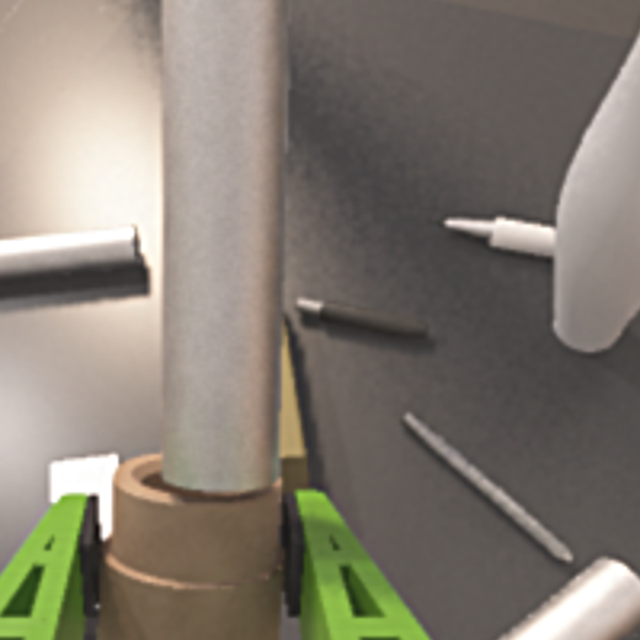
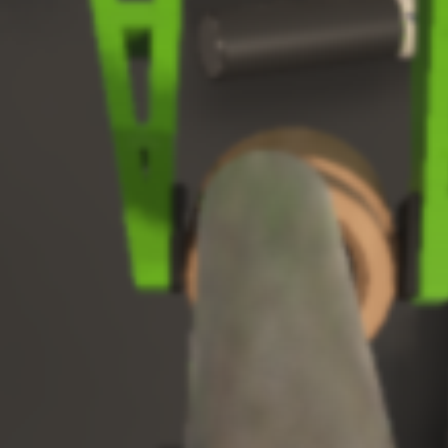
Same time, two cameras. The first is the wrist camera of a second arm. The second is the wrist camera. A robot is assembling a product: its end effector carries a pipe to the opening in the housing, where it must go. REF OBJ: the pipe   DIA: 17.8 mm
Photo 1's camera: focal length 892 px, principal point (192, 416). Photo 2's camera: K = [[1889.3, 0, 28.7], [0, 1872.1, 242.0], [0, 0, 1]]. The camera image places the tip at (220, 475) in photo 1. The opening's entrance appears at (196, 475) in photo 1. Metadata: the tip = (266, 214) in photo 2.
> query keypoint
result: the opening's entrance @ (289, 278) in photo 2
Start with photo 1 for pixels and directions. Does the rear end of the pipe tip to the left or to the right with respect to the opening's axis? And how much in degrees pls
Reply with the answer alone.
Left, 2°
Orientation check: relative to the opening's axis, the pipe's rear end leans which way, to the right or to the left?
Left
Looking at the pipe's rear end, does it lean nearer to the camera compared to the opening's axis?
No
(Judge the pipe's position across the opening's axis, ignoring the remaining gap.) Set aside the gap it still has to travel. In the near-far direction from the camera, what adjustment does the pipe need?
Move it farther from the camera.
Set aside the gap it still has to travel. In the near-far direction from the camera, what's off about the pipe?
It's too near the camera.
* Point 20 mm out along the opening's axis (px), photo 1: (202, 354)
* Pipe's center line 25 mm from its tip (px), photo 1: (222, 310)
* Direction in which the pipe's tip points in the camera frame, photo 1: [-0.01, 0.98, 0.18]
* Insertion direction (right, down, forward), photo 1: [-0.05, 0.97, 0.23]
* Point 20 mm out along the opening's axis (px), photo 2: (288, 310)
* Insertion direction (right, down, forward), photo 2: [0.14, -0.18, 0.97]
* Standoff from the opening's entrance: 3.0 mm
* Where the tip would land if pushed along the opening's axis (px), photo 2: (267, 211)
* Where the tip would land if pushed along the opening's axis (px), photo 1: (219, 494)
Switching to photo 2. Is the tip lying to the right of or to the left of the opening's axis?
Left
